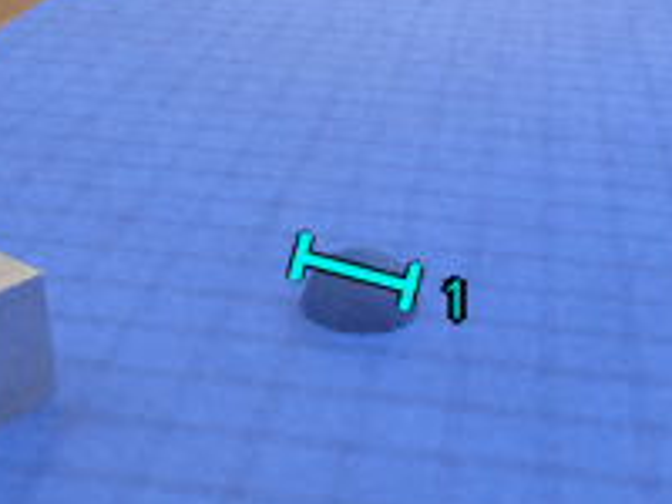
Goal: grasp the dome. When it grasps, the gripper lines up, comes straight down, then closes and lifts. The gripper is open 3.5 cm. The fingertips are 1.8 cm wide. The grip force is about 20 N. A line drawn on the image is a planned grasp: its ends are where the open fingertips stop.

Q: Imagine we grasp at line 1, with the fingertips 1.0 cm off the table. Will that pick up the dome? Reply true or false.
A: false
